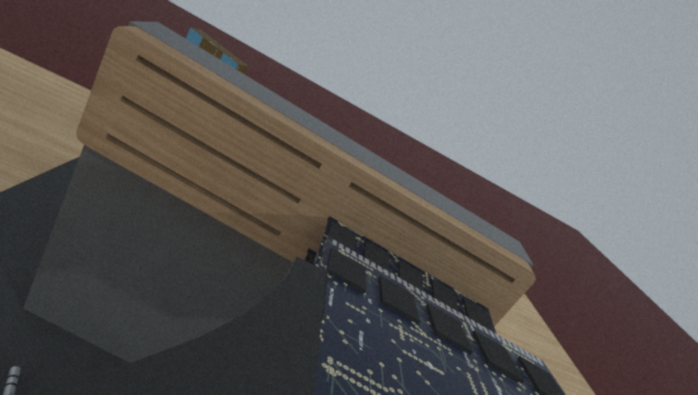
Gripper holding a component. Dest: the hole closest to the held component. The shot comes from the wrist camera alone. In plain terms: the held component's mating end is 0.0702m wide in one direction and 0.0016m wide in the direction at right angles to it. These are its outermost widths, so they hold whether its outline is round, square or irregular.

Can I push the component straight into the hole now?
Not yet. Tilt the component's rear end 5° left and 7° farther from the camera, pivoting on its leading end. Shift the component 3.0 mm right. Then slide it straight in.
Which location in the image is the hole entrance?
[433, 233]
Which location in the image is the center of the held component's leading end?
[436, 302]
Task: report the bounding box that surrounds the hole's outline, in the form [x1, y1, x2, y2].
[350, 182, 513, 282]
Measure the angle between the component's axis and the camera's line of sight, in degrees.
27°
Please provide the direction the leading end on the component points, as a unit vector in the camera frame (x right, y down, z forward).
[0.02, -0.22, 0.98]
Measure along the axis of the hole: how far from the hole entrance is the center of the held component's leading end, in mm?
42.4 mm
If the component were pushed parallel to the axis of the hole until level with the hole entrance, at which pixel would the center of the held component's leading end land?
[425, 235]
